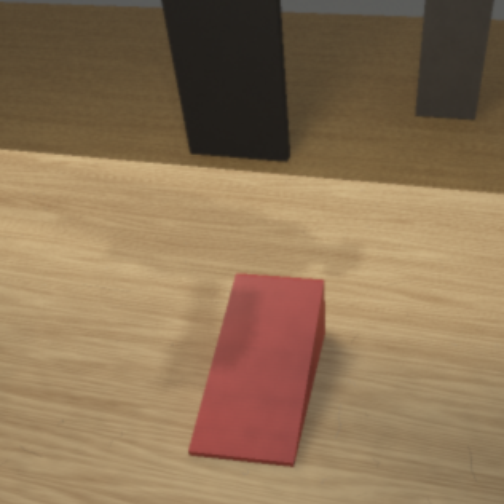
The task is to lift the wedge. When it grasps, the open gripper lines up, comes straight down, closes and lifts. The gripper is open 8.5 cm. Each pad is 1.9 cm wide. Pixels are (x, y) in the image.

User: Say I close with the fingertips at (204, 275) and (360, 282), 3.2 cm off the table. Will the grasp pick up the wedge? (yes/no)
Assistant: yes
